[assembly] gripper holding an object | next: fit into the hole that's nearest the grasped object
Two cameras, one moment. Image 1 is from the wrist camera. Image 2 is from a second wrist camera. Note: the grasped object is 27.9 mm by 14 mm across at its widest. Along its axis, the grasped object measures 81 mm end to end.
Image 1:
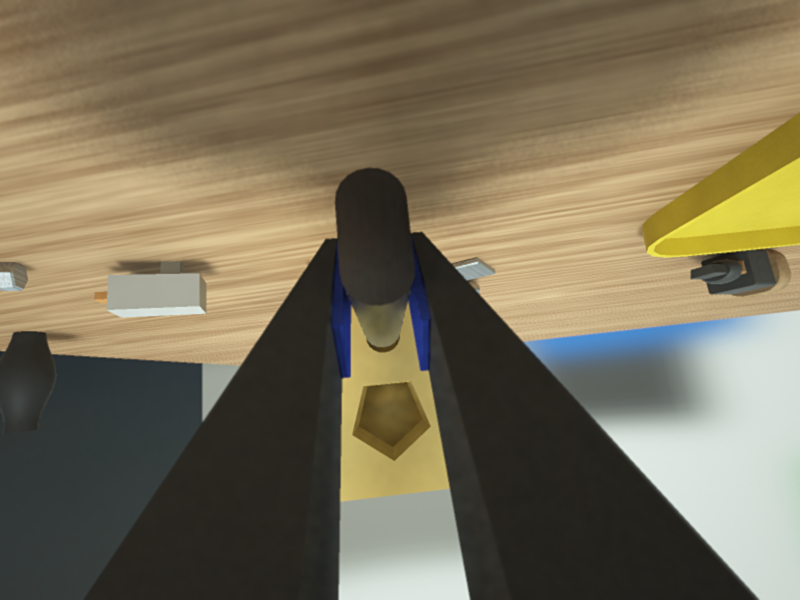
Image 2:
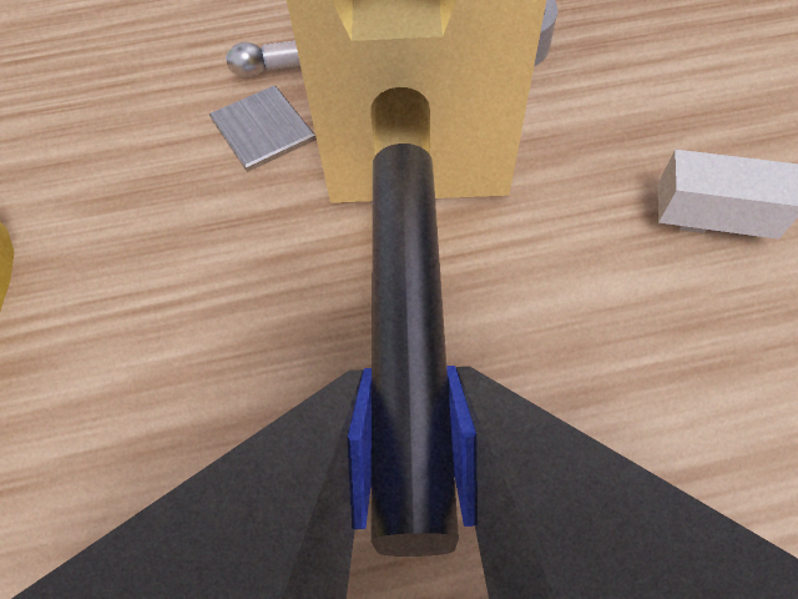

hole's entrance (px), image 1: (381, 319)
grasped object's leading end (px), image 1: (380, 310)
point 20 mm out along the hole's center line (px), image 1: (380, 310)
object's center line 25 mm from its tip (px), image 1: (379, 296)
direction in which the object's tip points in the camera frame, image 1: [-0.03, 0.21, 0.98]
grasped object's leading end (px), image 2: (403, 186)
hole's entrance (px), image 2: (401, 132)
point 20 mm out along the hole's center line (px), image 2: (403, 192)
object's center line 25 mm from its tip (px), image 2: (406, 272)
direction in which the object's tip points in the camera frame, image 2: [-0.02, -0.86, 0.51]
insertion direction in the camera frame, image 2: [-0.02, -0.86, 0.51]
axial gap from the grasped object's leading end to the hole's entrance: 17.8 mm
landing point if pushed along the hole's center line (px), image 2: (401, 133)
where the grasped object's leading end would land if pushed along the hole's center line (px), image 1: (381, 318)
